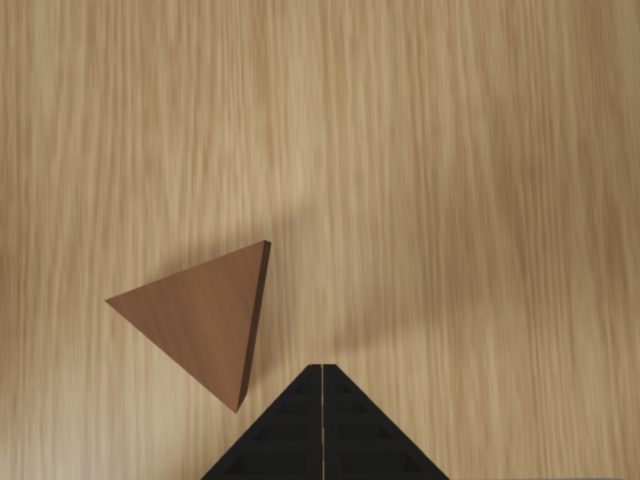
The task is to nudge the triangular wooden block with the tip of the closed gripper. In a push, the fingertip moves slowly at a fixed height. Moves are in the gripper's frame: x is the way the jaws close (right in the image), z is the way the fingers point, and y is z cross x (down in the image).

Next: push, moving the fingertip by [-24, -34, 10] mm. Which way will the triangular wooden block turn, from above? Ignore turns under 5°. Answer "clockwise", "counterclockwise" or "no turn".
counterclockwise

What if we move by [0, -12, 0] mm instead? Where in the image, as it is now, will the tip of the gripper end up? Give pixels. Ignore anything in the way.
[321, 337]
